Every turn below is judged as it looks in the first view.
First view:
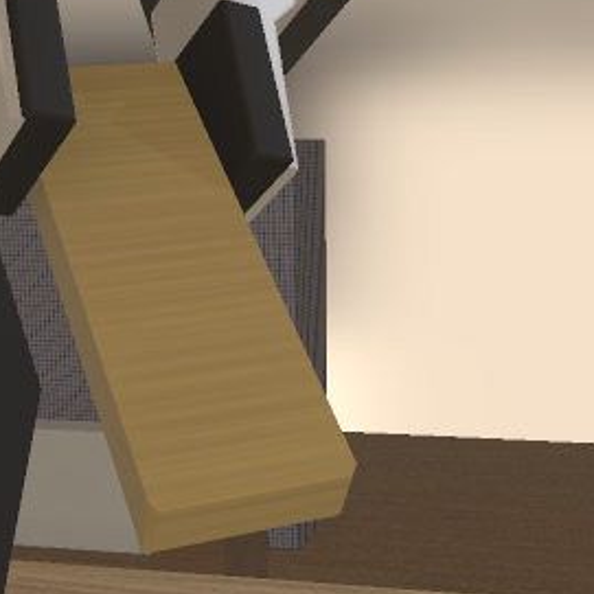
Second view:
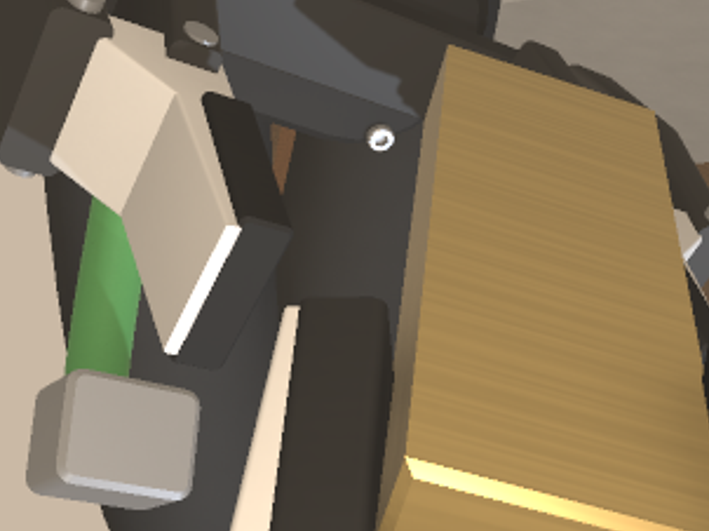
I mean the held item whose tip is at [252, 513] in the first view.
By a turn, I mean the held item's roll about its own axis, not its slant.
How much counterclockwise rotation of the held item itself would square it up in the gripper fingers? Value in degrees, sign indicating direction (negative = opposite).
-17.9

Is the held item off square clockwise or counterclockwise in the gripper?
counterclockwise
